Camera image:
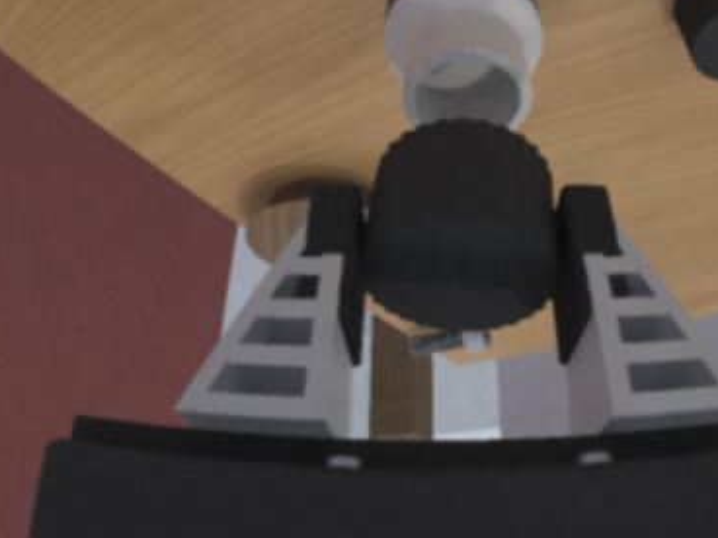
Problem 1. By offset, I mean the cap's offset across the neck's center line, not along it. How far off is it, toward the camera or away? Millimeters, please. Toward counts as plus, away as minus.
+1.1 mm
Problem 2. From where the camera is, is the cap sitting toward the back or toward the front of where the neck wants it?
front
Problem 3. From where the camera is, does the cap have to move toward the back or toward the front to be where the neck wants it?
back
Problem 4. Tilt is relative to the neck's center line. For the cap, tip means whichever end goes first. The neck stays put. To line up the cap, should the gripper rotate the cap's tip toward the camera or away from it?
Rotate the tip 3° toward the camera.
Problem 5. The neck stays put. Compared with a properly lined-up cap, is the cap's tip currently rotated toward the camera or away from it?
The tip is rotated 3° away from the camera.
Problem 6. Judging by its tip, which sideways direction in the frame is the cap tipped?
Right
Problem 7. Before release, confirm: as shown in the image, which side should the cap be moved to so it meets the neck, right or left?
Right
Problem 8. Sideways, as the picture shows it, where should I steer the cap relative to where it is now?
Further right
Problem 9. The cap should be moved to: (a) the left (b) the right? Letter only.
b
